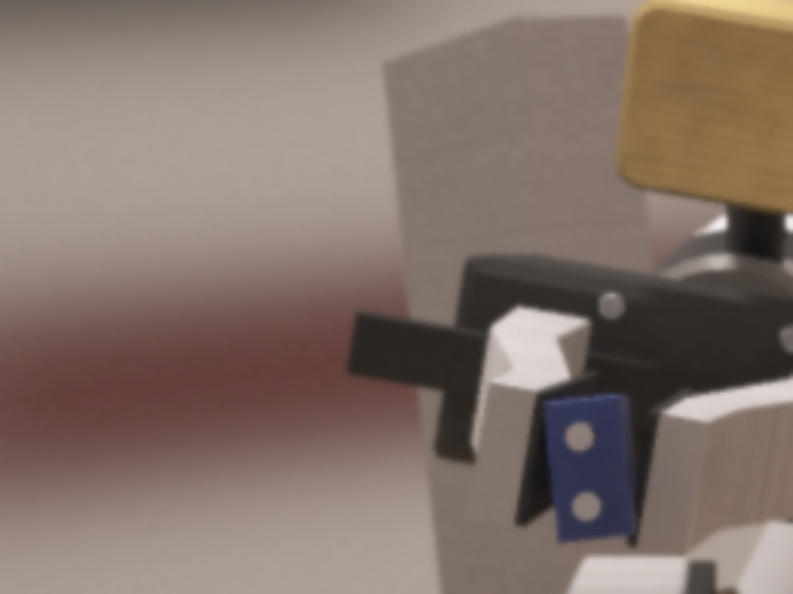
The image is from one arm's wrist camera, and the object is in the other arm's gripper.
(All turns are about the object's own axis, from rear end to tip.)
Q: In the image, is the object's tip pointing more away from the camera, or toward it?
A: toward
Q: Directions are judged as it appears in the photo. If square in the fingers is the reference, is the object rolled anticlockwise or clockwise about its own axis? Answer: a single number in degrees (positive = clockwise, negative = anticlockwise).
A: -16
